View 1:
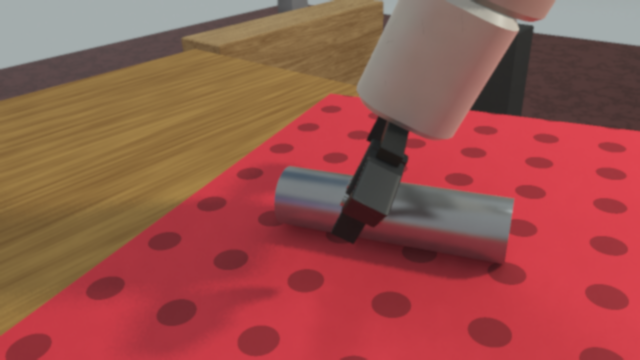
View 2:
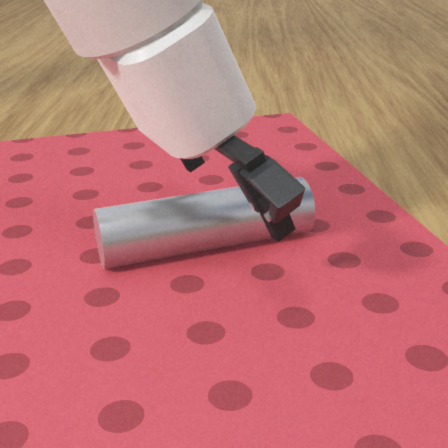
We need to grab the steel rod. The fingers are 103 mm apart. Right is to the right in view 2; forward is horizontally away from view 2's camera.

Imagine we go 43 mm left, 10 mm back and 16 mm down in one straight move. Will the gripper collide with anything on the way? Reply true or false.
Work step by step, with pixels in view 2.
Path of the gripper's tip: [234, 195] to [163, 228]
Height above the table: 32 mm to 17 mm
Nothing is in the way.
Answer: false
